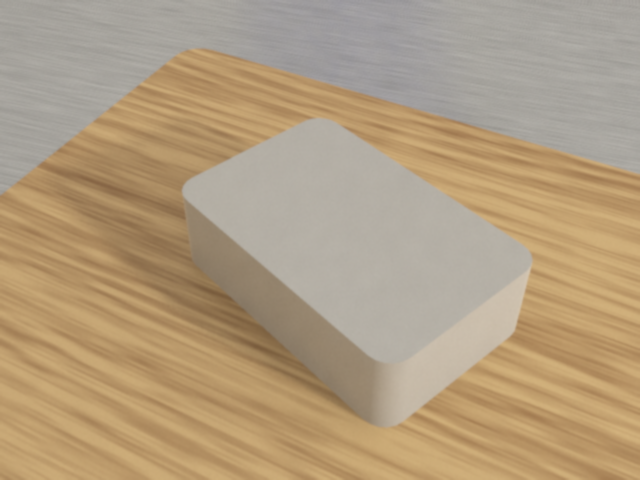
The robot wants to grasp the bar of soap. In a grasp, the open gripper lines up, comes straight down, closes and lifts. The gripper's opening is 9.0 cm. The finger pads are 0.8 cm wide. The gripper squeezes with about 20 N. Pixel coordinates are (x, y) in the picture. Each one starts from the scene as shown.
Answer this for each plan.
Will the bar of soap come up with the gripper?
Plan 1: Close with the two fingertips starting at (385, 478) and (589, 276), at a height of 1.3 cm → No
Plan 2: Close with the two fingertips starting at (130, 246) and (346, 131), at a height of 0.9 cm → No
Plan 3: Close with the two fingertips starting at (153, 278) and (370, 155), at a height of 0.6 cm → Yes
